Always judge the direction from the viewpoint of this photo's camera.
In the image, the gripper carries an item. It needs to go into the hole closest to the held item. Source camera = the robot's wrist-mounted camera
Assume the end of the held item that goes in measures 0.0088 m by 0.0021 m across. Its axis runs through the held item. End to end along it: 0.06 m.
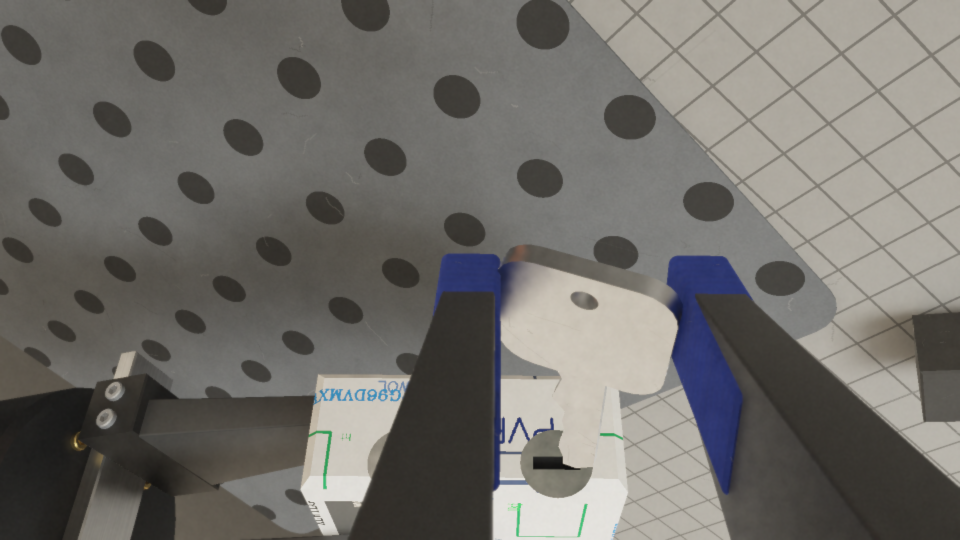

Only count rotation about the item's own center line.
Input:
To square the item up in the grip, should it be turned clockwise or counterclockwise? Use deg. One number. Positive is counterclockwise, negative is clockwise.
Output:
21
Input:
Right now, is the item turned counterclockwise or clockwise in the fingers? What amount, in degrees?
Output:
clockwise, 21 deg
